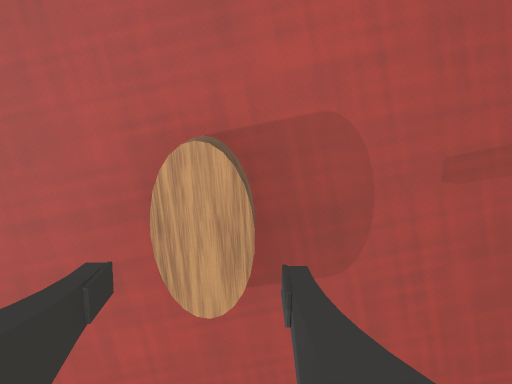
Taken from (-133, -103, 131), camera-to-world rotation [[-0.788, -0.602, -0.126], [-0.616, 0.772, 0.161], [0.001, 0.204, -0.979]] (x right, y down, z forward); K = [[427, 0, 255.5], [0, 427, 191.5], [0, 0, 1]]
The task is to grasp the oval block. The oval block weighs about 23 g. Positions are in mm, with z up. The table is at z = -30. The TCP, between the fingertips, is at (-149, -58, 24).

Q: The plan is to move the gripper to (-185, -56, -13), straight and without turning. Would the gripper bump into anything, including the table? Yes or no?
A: Yes

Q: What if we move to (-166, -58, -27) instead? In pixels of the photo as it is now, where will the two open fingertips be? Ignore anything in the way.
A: (192, 250) and (308, 252)

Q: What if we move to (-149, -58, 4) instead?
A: (134, 251) and (277, 254)

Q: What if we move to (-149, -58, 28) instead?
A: (107, 283) and (282, 286)

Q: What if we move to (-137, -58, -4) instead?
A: (110, 223) and (248, 225)
